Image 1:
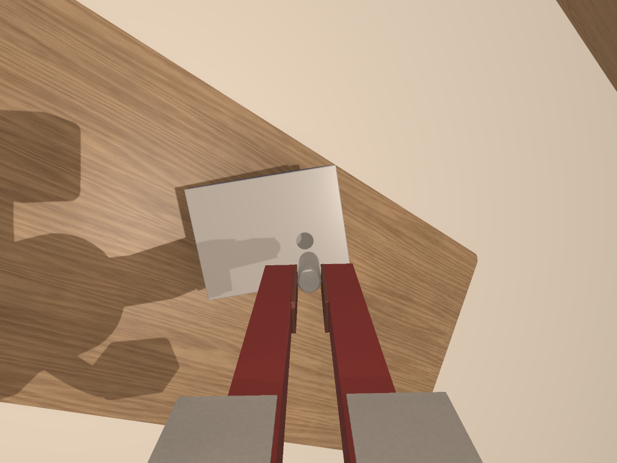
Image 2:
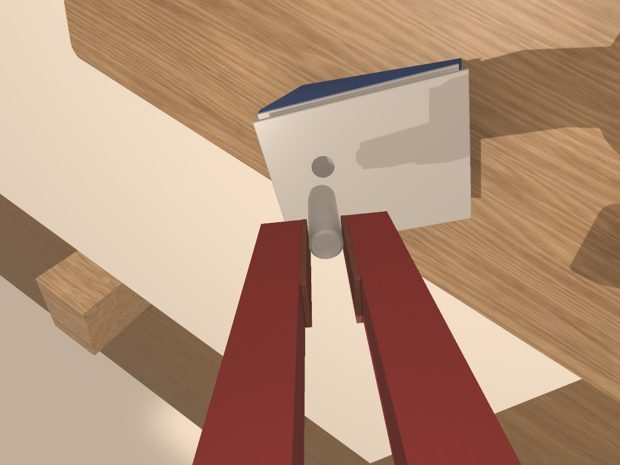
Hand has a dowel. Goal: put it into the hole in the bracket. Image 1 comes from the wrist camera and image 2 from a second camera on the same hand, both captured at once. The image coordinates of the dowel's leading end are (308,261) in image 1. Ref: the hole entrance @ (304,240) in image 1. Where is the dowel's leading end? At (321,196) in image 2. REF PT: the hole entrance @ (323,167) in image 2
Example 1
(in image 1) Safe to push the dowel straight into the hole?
Not yet. Tilt the dowel's back end 4° right, pivoting on its tip. Shift the dowel 0.3 cm toward the top of the picture. Then guide it straight in.
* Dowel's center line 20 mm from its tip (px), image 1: (309,272)
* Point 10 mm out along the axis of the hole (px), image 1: (305,244)
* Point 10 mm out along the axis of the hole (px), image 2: (322,175)
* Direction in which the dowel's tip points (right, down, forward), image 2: [-0.01, -0.52, 0.85]
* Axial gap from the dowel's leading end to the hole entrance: 3.8 cm
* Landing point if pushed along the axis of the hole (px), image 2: (322,160)
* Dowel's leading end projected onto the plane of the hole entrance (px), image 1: (304,246)
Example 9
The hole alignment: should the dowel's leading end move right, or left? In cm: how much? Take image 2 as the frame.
0.0 cm
